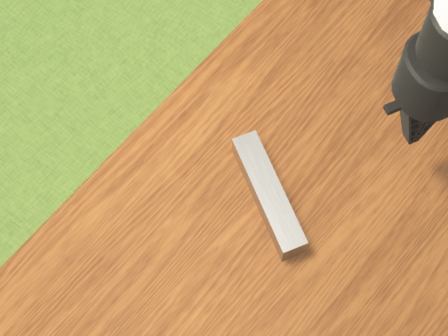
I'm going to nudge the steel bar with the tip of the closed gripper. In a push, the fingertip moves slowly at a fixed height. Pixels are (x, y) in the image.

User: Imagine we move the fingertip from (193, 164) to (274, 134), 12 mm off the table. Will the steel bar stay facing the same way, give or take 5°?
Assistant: No
